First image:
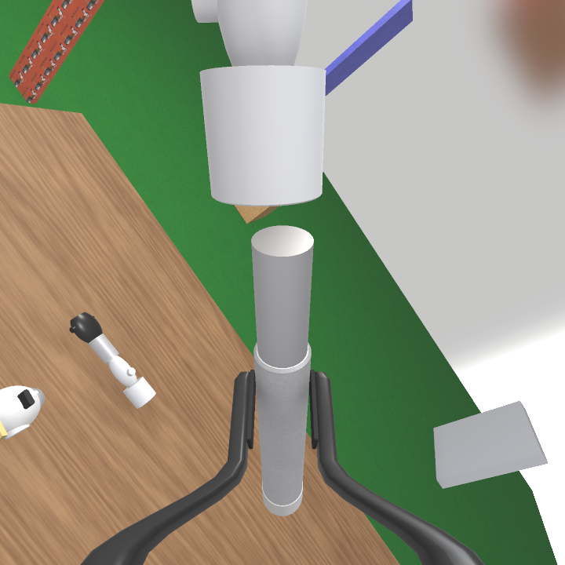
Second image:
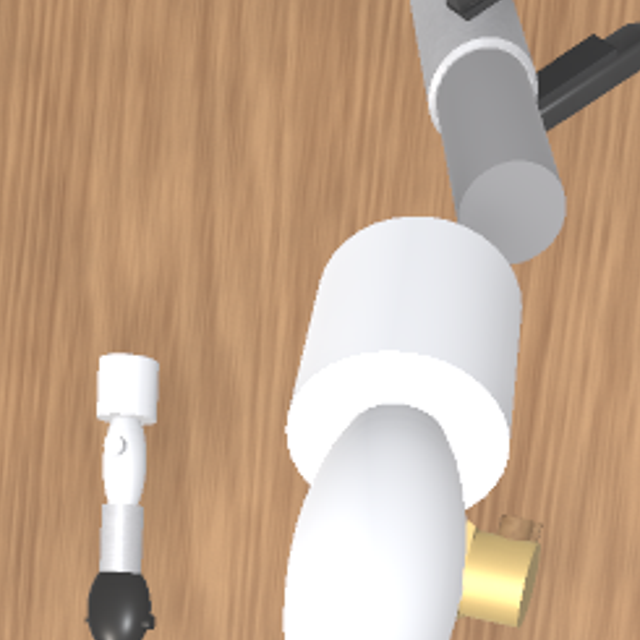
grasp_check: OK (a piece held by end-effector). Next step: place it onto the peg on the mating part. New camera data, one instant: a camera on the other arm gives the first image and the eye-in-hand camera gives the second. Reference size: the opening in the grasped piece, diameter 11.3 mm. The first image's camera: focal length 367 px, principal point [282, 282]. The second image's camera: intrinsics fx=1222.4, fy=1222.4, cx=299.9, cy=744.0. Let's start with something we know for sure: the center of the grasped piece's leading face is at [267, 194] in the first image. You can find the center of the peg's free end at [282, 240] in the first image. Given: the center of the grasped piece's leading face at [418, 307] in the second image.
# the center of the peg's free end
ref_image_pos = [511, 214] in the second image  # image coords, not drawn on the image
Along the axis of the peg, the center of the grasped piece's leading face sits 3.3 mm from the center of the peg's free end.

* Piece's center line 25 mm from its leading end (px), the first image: [262, 34]
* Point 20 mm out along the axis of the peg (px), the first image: [282, 110]
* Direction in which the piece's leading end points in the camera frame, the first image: [0.01, 0.91, 0.42]
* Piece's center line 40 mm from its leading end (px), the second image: [368, 612]
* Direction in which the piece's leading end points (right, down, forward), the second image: [0.16, -0.82, 0.55]
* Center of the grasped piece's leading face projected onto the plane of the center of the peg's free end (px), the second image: [416, 290]
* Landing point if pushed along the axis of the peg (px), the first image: [267, 210]

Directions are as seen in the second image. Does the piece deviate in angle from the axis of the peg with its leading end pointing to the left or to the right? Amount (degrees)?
Right, 11°

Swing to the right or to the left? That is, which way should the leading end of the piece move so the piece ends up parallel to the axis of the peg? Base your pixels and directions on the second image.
Left

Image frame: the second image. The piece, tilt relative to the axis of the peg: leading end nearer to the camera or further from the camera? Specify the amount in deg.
Nearer, 3°

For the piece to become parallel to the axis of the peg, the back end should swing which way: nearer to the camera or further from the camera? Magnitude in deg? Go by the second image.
Nearer, 3°

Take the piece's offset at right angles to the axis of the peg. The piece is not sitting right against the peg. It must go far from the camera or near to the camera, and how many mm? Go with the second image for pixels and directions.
Near to the camera, by 5.3 mm.
